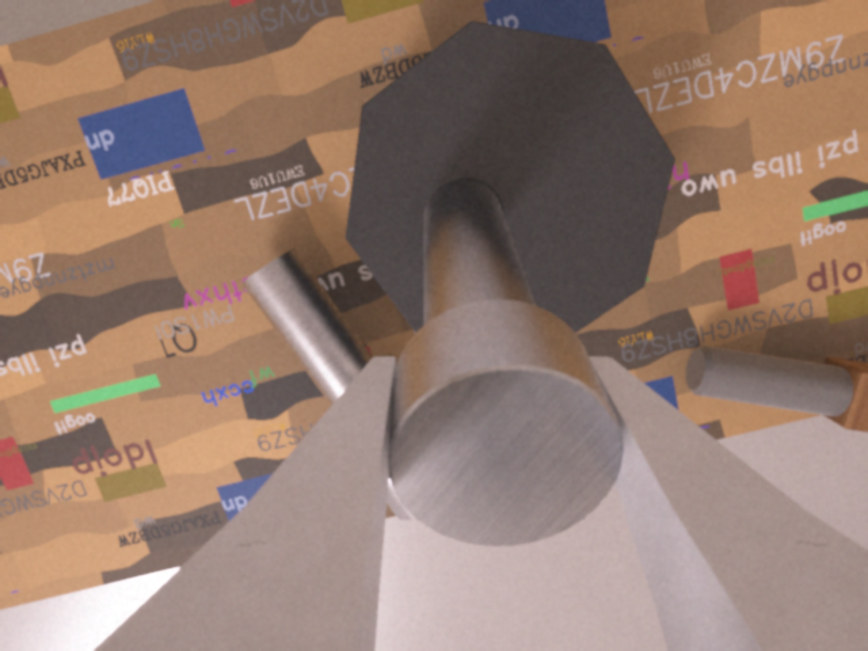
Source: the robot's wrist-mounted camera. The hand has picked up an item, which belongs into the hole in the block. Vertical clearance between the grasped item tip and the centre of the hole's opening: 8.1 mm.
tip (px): (462, 217)
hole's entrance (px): (467, 216)
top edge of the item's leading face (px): (463, 179)
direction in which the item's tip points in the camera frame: [-0.02, -0.48, 0.88]
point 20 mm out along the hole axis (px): (471, 220)
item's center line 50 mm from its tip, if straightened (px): (472, 229)
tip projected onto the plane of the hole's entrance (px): (461, 216)
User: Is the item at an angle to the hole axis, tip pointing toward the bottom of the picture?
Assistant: no
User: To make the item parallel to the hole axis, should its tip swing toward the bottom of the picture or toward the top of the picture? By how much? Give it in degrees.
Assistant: down, 16°
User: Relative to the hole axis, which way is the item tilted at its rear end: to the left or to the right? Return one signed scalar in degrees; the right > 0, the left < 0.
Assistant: +1
